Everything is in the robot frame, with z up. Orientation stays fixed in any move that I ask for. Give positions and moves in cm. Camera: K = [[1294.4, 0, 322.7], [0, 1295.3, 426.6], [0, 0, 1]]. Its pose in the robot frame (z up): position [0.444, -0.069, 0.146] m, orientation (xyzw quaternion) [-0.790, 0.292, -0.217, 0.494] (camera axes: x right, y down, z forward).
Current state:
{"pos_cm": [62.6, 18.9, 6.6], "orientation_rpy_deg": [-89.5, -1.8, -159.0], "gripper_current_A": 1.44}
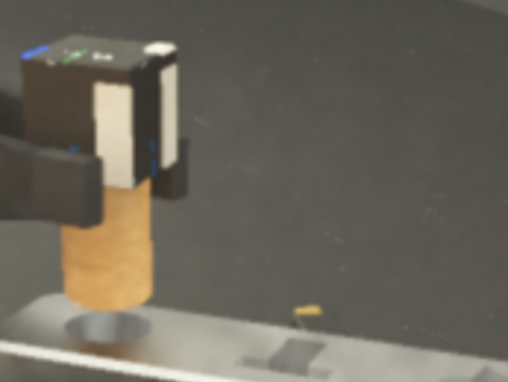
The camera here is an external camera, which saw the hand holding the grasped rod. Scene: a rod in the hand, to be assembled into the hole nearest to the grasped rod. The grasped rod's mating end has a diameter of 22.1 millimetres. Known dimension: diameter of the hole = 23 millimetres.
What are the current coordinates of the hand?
[62.6, 18.9, 6.6]
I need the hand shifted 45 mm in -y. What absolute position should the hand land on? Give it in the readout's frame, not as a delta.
[62.6, 14.4, 6.6]
